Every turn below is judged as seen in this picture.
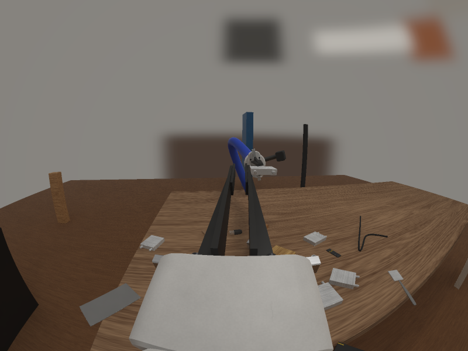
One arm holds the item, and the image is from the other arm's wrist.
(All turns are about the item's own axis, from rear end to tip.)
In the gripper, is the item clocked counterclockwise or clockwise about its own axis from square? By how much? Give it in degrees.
clockwise, 12.5 degrees
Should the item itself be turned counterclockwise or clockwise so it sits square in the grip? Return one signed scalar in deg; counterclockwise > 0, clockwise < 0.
+12.5
